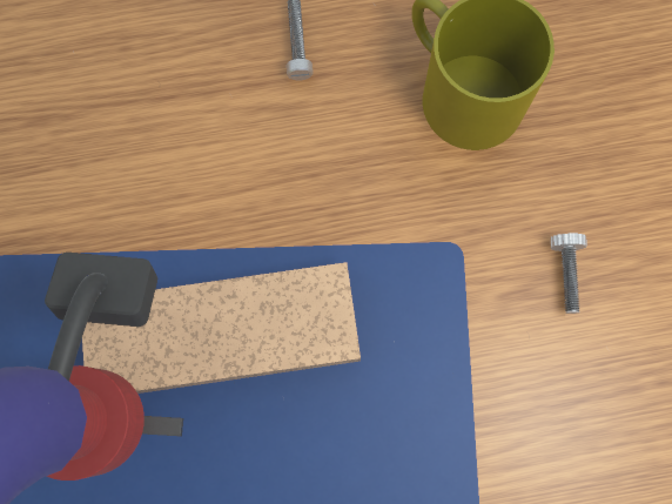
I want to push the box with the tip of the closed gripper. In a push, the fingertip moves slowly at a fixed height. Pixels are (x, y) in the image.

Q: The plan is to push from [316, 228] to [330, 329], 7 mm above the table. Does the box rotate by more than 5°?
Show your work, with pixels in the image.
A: In the image, it goes mostly down.
The center of mass is at [222, 331].
The push's line passes right of the center of mass.
Pushing down, right of the center of mass, turns it clockwise.
Answer: Yes.
